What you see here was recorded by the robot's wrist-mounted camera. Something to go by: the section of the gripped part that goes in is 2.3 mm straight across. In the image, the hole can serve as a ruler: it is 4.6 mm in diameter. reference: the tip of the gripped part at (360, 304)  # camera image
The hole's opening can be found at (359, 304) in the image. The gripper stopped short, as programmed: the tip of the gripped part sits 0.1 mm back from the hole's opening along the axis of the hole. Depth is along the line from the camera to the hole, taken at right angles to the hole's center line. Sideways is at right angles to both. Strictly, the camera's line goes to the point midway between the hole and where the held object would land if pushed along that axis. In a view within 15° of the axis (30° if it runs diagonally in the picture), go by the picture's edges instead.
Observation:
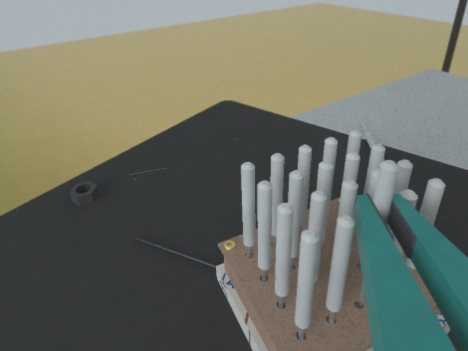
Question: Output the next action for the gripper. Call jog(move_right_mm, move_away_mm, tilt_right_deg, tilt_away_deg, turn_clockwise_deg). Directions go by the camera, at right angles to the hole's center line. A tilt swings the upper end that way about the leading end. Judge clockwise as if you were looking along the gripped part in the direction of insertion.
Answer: jog(-0.6, -0.1, 0, 0, 0)
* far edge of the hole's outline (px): (359, 300)
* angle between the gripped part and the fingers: 90°
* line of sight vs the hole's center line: 37°
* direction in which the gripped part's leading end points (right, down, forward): [0.03, 0.89, 0.46]
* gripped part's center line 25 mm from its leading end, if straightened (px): (367, 269)
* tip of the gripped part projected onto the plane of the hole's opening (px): (360, 305)
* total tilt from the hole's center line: 0°
